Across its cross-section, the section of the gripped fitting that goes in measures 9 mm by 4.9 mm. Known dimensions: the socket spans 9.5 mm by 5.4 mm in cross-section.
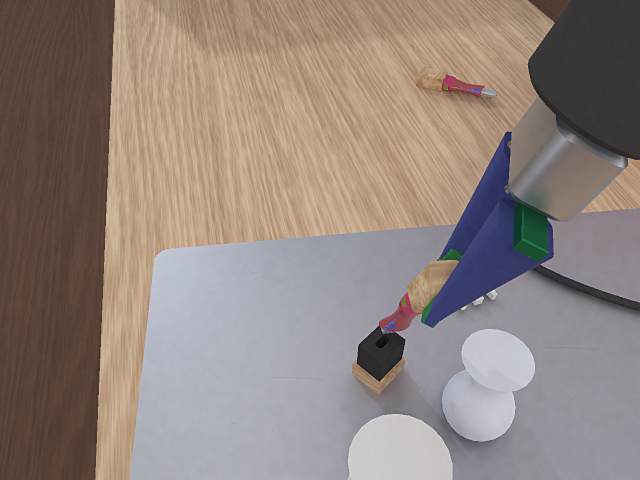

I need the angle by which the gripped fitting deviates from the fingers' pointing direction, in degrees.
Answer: 15
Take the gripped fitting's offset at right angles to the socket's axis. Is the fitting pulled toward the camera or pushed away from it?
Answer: pushed
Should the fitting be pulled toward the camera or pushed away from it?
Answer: pulled
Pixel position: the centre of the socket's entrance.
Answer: x=382, y=341
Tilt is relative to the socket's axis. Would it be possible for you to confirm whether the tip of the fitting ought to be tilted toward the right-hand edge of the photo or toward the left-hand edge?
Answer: It ought to be tilted toward the right-hand edge.
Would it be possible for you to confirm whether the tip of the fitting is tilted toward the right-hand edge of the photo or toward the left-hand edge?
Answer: It is tilted toward the left-hand edge.
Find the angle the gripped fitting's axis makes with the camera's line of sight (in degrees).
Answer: 29
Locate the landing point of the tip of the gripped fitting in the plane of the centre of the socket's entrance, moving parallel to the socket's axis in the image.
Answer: x=385, y=332
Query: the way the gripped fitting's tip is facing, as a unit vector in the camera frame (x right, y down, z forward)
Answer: [-0.26, 0.46, 0.85]
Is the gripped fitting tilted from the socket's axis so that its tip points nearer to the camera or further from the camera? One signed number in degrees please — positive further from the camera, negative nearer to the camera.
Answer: 12
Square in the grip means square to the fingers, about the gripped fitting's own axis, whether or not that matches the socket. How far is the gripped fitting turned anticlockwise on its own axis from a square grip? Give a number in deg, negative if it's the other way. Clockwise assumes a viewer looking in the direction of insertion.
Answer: 33
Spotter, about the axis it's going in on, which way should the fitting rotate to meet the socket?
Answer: Counterclockwise
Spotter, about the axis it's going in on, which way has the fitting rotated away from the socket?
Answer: Clockwise
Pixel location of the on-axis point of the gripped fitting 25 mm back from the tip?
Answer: x=400, y=318
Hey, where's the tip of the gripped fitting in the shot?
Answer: x=385, y=331
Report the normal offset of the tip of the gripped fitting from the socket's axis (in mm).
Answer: 7.1
